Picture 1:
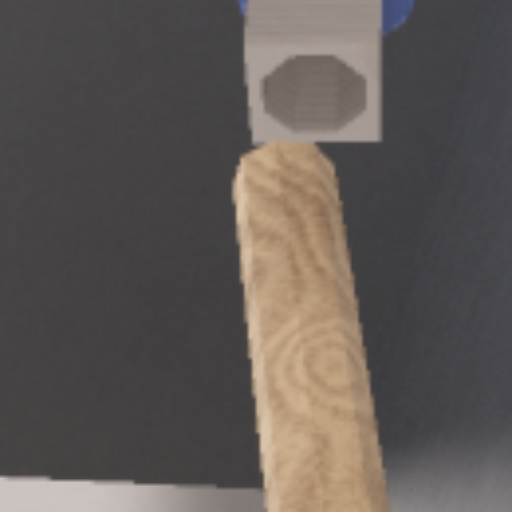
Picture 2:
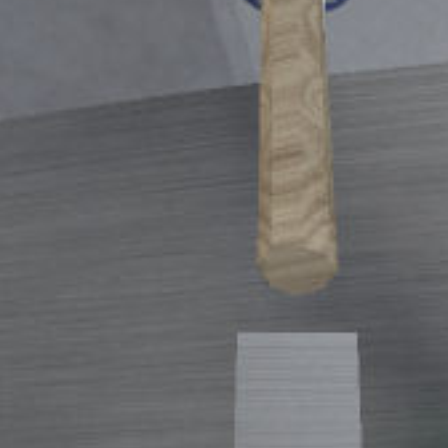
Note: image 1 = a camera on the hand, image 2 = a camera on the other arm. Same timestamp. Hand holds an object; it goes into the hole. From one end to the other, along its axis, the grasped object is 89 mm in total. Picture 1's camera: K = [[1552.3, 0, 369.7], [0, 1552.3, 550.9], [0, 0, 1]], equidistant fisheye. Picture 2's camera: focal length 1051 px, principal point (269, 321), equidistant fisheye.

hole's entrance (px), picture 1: (314, 94)
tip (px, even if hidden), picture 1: (283, 172)
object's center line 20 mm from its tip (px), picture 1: (301, 314)
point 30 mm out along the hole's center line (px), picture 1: (309, 298)
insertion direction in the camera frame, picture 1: [-0.01, -0.85, 0.53]
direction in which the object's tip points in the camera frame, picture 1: [-0.13, -0.84, 0.53]
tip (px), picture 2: (298, 270)
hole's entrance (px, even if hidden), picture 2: (297, 363)
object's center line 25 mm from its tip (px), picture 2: (295, 144)
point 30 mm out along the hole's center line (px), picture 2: (296, 181)
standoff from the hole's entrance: 1.2 cm
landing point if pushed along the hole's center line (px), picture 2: (298, 350)
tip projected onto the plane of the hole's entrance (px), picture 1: (286, 96)
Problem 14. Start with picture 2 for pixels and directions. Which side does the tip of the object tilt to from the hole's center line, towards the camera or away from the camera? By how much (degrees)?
towards, 7°
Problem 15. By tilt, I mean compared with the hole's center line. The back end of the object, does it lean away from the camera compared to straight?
Yes
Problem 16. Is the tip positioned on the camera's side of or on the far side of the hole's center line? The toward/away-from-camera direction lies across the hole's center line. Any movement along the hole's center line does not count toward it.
camera's side
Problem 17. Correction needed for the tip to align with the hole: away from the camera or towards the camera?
away
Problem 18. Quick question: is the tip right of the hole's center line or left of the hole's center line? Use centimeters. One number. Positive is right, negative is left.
0.0
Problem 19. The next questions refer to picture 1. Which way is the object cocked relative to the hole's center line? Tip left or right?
left
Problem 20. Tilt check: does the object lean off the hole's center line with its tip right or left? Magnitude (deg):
left, 7°
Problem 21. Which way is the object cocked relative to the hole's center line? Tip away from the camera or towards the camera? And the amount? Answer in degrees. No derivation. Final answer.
away, 1°
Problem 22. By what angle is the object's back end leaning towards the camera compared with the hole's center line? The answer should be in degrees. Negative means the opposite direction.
1
